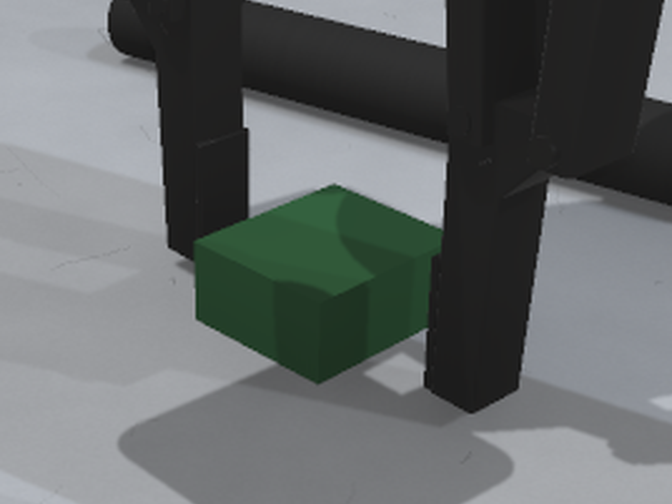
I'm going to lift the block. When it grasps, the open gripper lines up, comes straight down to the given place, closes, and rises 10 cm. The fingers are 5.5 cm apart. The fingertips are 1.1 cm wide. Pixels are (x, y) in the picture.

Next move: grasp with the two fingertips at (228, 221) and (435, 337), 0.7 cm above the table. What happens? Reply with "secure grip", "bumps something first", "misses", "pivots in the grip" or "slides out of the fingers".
secure grip
